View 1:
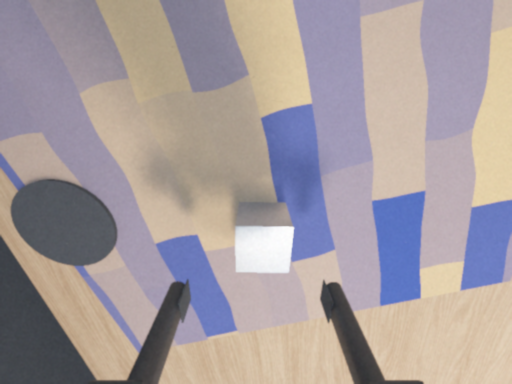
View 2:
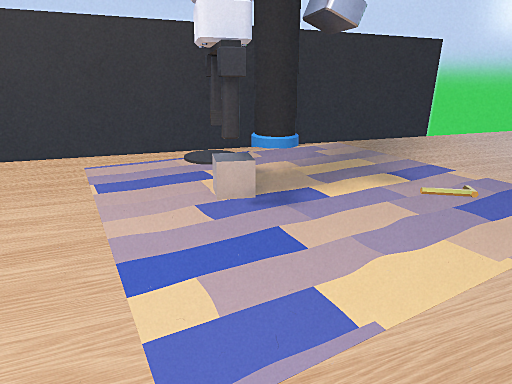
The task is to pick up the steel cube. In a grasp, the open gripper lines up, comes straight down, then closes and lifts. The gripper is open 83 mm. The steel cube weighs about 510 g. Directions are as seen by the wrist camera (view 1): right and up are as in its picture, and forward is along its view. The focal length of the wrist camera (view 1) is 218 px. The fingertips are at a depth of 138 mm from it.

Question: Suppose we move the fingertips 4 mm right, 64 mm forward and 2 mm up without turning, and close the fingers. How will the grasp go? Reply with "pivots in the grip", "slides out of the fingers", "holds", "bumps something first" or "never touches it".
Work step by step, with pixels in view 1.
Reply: Open fingertips: [215, 256] and [304, 256]
Their height above the table: 7 mm
Way in: clear.
Between the pads: nothing. They close 3 mm to the side of it.
Answer: never touches it

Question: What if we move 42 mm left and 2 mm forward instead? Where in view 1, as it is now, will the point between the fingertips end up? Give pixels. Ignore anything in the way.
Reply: [190, 287]

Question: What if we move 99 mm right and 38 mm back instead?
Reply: [472, 326]

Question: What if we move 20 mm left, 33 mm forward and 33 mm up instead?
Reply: [230, 228]

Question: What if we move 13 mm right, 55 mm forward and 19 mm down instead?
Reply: [270, 282]
